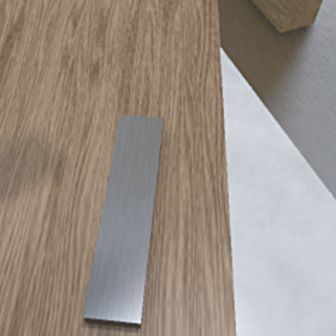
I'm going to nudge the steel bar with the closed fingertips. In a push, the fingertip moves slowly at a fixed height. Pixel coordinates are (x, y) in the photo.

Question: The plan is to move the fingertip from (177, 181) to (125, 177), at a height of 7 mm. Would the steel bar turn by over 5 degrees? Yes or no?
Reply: Yes

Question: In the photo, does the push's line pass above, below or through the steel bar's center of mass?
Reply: Above it

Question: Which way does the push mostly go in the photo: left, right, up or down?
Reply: left
